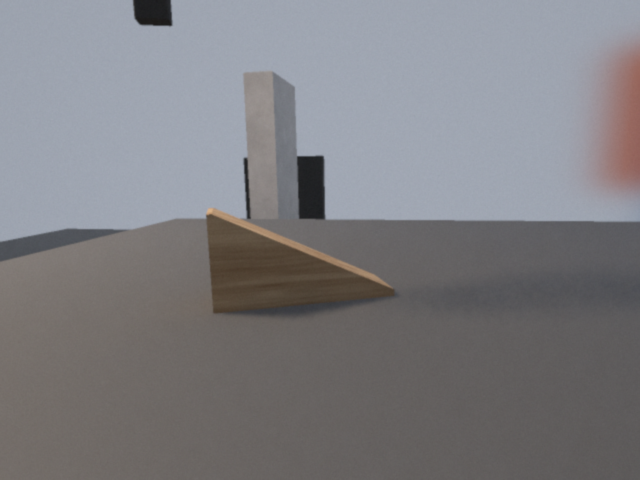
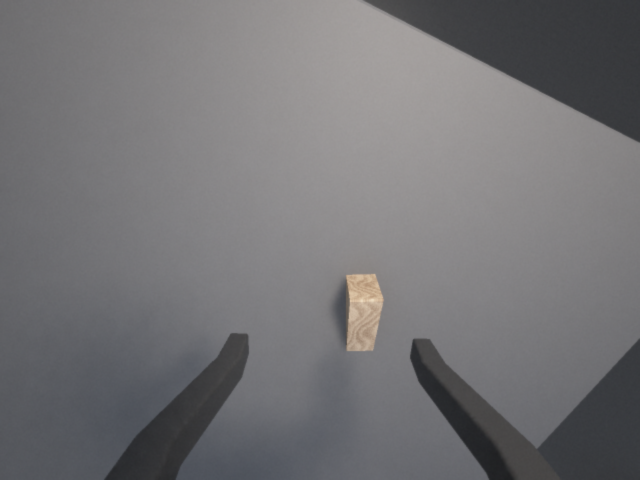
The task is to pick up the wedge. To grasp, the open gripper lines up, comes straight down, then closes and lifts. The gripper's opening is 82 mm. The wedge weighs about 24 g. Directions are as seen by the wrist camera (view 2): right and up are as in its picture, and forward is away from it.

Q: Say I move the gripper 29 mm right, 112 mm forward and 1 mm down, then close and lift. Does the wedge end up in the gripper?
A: Yes
